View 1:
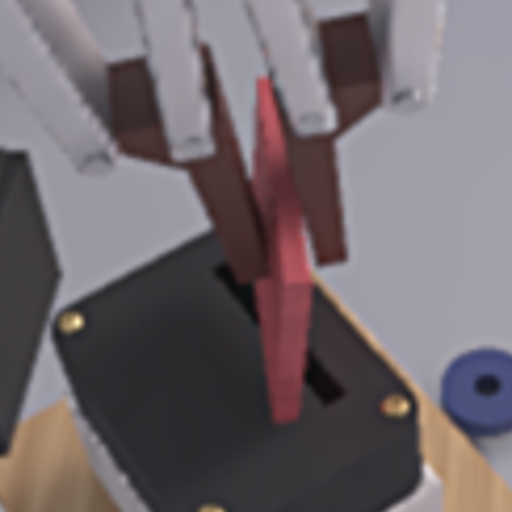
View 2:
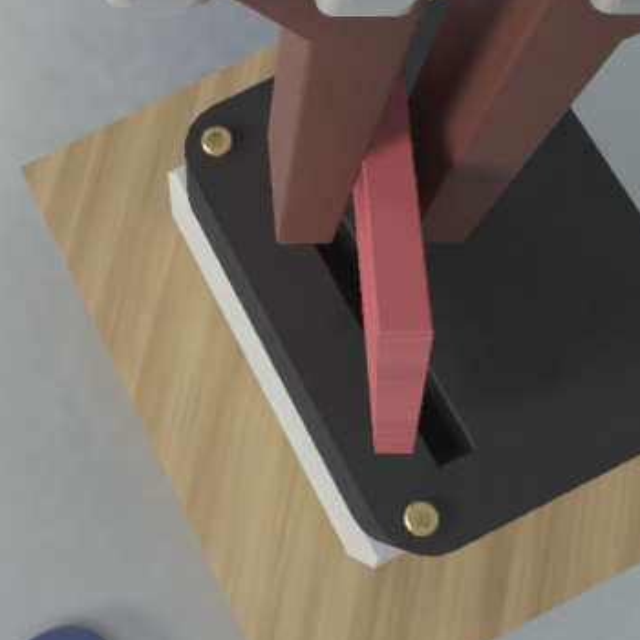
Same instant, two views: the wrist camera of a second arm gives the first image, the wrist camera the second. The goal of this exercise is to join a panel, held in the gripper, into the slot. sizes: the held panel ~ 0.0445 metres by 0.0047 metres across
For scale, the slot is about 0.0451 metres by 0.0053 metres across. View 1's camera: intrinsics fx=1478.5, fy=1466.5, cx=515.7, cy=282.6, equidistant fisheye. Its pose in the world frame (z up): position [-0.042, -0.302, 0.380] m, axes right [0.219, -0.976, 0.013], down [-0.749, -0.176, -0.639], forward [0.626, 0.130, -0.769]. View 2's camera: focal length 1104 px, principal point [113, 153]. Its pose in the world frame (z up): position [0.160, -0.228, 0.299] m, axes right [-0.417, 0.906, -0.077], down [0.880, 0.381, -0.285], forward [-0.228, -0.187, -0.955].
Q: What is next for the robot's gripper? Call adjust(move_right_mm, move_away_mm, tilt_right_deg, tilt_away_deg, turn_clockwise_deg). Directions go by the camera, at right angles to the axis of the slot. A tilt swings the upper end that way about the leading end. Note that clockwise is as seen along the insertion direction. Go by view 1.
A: adjust(0.5, 2.0, -7, 10, -26)
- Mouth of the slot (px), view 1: [275, 328]
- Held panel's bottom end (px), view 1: [272, 324]
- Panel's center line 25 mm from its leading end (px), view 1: [276, 258]
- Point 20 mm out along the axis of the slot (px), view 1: [263, 266]
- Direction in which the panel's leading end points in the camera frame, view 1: [-0.17, 0.52, 0.84]
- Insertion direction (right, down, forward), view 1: [-0.01, 0.64, 0.77]
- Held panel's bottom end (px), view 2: [378, 288]
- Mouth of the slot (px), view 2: [372, 307]
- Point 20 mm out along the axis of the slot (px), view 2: [396, 282]
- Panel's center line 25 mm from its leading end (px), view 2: [380, 218]
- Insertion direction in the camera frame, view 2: [0.08, 0.28, 0.96]
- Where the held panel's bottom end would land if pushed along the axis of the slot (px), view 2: [374, 293]
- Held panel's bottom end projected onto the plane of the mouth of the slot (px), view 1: [274, 336]
